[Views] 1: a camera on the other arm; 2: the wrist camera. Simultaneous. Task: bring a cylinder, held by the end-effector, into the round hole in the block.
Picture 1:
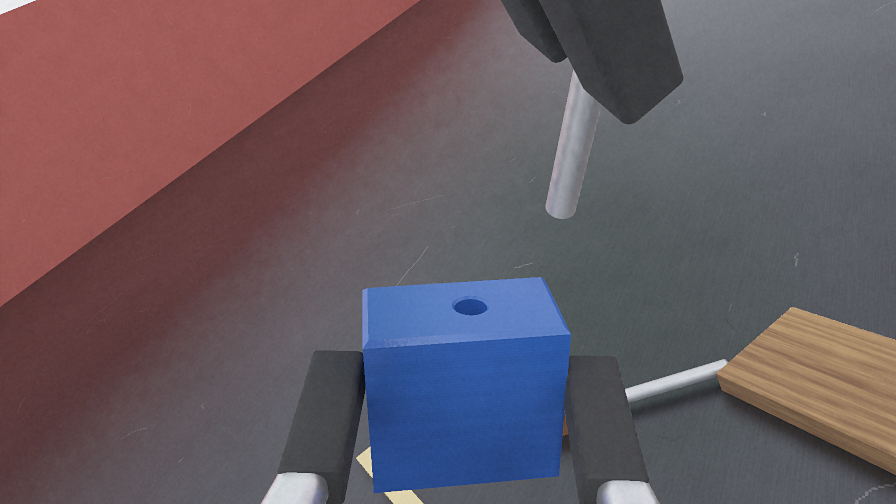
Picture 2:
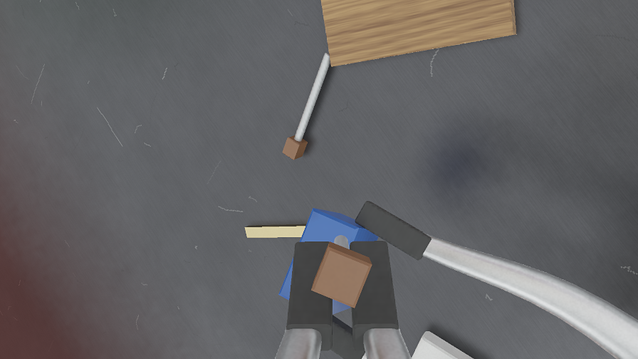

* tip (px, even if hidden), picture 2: [340, 242]
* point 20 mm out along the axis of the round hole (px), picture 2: [296, 258]
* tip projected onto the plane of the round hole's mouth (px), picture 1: [550, 342]
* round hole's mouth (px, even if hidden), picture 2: [318, 257]
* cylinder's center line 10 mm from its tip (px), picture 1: [571, 159]
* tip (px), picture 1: [559, 211]
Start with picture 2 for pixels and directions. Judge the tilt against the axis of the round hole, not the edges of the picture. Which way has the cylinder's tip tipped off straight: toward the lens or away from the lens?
Away from the lens, by 18.5°.
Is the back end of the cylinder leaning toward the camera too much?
Yes
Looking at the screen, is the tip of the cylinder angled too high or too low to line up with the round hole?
Too high
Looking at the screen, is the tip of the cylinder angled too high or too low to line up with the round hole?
Too high
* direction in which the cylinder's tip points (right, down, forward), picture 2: [0.04, 0.02, 1.00]
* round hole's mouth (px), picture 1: [470, 305]
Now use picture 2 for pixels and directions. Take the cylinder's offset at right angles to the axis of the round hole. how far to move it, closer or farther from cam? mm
farther, 17.0 mm
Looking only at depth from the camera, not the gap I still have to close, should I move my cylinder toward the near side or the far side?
Toward the far side.
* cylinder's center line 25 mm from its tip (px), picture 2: [341, 252]
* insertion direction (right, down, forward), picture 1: [0.01, 0.89, 0.45]
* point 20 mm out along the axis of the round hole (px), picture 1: [471, 203]
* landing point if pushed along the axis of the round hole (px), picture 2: [362, 242]
